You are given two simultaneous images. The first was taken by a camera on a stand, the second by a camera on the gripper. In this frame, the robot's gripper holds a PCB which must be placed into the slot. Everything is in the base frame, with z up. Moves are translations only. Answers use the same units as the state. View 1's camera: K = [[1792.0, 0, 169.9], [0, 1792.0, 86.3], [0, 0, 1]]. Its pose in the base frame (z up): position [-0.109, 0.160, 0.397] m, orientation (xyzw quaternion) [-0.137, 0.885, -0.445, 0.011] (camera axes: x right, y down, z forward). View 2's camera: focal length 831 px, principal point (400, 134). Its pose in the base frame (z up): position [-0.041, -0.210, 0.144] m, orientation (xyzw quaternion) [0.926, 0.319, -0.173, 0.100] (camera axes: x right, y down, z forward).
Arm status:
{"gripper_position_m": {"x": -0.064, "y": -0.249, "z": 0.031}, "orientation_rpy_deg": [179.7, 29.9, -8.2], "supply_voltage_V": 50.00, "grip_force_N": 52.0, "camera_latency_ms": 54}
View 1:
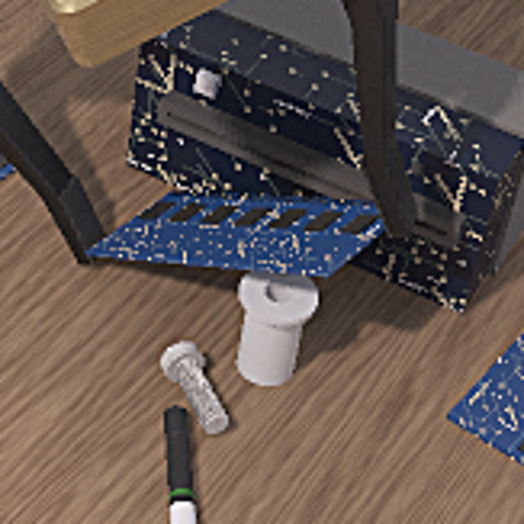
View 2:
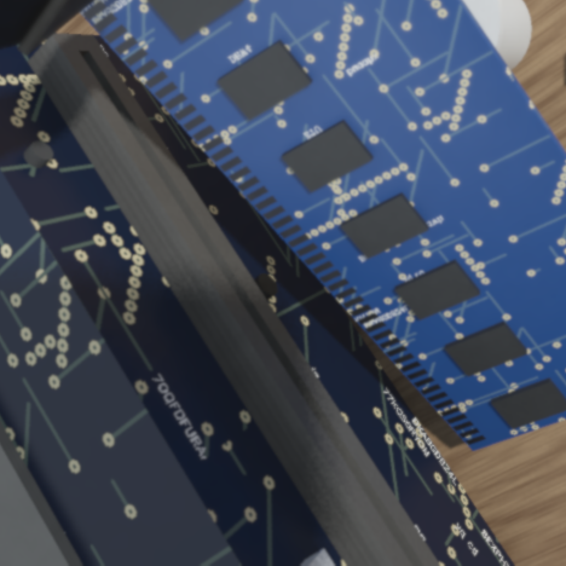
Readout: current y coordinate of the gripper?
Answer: -0.249 m
